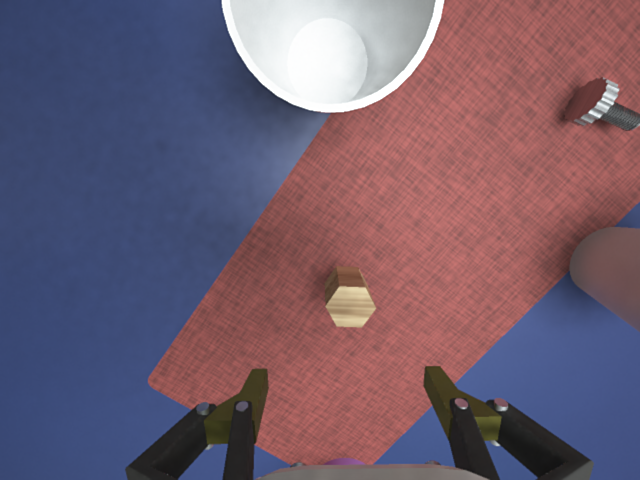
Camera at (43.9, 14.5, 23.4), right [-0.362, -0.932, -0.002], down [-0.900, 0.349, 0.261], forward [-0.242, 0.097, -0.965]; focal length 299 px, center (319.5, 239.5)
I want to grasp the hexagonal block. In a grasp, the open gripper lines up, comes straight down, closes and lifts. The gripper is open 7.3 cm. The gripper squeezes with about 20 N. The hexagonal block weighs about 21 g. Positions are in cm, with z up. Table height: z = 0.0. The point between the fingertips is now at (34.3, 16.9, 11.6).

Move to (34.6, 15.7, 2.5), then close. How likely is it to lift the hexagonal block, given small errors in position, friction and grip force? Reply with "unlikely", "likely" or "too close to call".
too close to call
